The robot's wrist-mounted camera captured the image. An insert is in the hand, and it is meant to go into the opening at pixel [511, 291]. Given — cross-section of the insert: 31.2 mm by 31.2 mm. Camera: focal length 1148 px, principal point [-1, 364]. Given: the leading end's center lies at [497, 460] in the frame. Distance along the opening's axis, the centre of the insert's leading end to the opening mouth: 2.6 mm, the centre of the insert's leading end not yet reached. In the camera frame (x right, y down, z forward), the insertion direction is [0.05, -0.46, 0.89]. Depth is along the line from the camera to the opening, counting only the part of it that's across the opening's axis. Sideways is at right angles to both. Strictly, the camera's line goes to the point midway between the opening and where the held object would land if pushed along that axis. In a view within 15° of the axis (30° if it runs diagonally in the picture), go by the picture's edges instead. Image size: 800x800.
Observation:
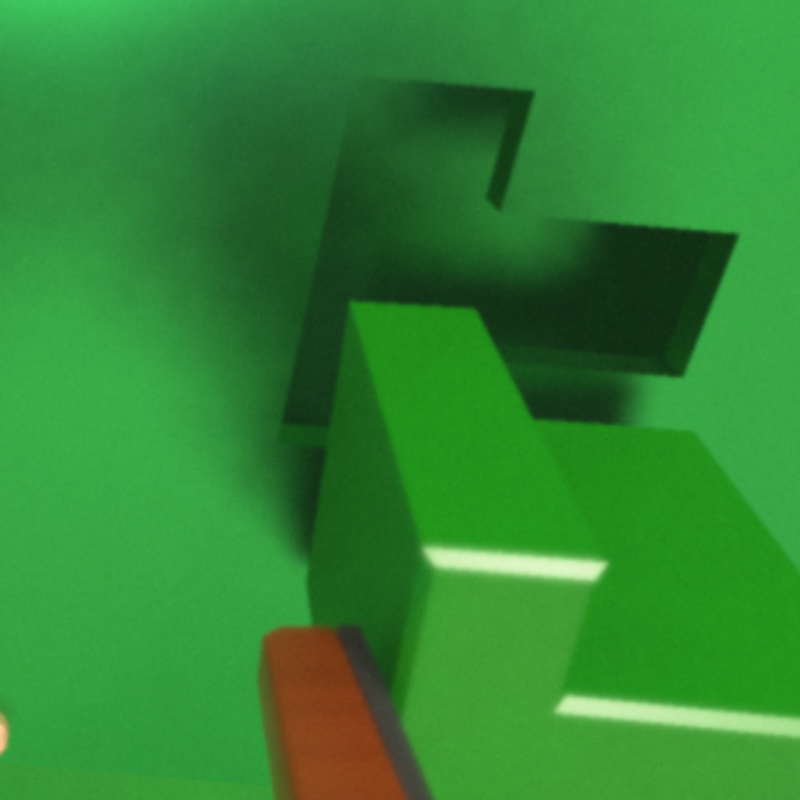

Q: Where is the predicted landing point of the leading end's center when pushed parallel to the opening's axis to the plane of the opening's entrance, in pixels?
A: [487, 445]
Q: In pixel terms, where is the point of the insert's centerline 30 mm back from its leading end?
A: [597, 689]
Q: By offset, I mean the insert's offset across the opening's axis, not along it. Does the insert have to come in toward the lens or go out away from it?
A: in
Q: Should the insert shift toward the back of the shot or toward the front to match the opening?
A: Toward the front
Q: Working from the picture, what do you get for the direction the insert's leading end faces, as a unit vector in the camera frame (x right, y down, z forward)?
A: [0.14, -0.46, 0.87]
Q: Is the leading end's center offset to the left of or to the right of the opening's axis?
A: Left
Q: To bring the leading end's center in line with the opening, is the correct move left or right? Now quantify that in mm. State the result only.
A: Right, 9.6 mm
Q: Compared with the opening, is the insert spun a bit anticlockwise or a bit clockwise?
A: anticlockwise
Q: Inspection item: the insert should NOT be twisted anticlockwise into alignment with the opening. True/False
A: True
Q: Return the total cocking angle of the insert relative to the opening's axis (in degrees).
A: 5.6°
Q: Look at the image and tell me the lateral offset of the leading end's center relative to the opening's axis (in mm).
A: 16.0 mm
